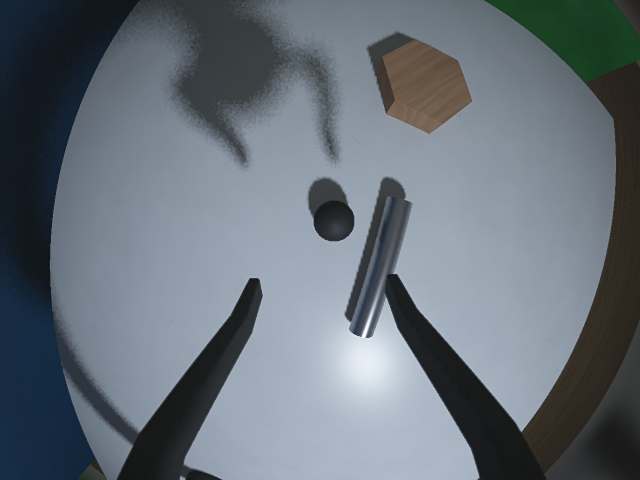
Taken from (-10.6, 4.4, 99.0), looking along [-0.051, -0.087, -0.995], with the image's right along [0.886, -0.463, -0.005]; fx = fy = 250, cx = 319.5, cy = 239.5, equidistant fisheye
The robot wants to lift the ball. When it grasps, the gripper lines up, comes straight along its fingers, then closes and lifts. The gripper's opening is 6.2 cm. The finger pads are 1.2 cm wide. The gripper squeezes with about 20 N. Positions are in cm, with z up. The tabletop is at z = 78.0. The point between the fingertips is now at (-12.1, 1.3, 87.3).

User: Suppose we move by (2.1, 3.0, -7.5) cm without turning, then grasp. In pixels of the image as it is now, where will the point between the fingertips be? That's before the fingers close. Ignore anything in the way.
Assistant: (328, 213)

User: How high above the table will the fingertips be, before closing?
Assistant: 1.7 cm

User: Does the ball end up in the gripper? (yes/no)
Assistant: yes

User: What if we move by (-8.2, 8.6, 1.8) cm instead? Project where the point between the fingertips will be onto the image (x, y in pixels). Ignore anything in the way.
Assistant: (110, 215)
